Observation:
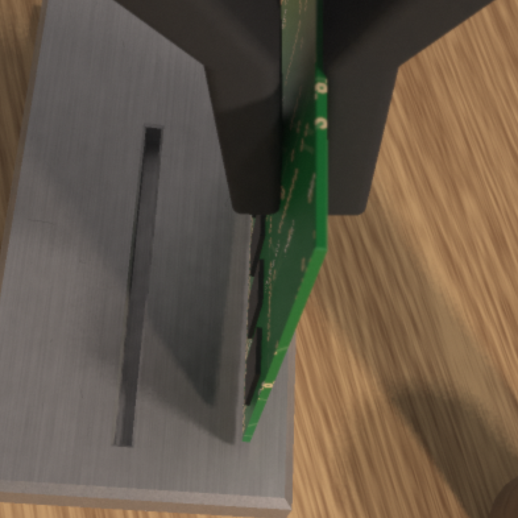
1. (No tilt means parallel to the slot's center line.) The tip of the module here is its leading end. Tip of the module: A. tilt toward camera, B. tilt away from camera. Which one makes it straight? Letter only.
B
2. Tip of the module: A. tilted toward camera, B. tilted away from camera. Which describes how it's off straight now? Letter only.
A
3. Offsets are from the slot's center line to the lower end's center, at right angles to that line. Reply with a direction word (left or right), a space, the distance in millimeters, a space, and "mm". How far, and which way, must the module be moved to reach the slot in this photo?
left 24 mm
